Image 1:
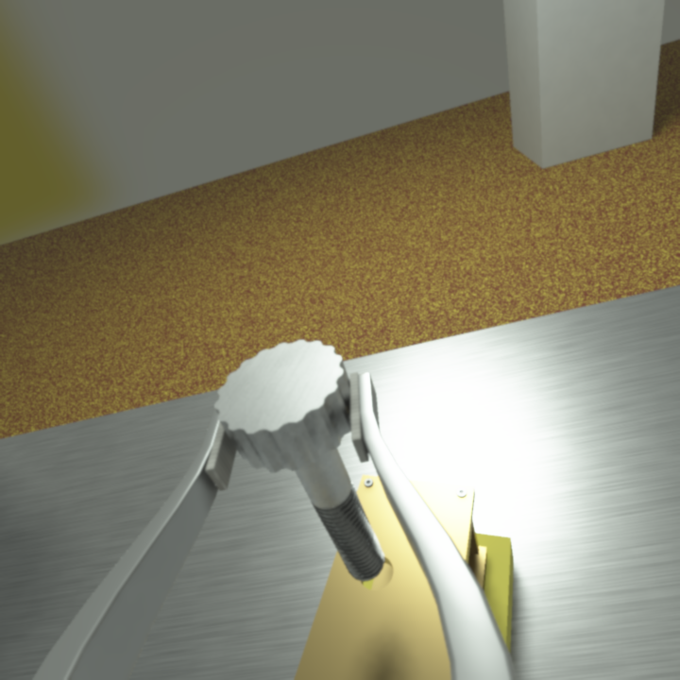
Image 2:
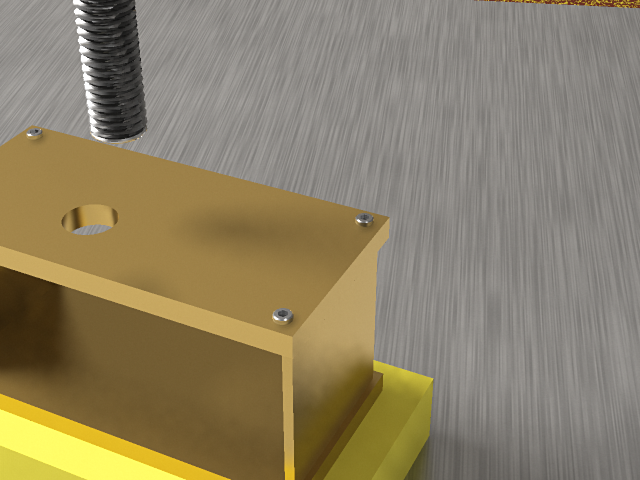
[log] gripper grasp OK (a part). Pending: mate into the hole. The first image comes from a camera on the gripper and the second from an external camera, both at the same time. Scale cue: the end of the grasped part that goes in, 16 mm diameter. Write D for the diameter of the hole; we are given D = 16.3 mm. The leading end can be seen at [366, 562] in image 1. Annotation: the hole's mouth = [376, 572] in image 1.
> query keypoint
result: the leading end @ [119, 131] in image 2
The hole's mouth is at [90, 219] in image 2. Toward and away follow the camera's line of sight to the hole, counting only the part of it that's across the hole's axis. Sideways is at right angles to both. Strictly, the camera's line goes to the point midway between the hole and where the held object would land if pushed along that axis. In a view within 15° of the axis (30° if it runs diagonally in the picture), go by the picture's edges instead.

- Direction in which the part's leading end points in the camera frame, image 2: [0.00, 0.83, 0.56]
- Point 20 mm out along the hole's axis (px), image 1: [365, 549]
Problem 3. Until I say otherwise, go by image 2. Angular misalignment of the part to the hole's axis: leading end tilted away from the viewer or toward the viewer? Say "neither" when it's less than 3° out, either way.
neither
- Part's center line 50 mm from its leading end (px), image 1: [330, 488]
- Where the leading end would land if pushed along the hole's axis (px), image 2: [129, 217]
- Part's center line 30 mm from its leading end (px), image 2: [107, 28]
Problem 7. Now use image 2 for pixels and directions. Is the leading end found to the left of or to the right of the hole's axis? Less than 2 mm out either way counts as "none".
Right
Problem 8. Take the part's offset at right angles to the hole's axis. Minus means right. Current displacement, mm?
-10.9 mm
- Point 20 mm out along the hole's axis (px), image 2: [81, 158]
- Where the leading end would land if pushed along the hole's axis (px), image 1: [382, 595]
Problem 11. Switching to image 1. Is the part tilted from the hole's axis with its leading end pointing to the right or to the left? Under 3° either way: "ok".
ok
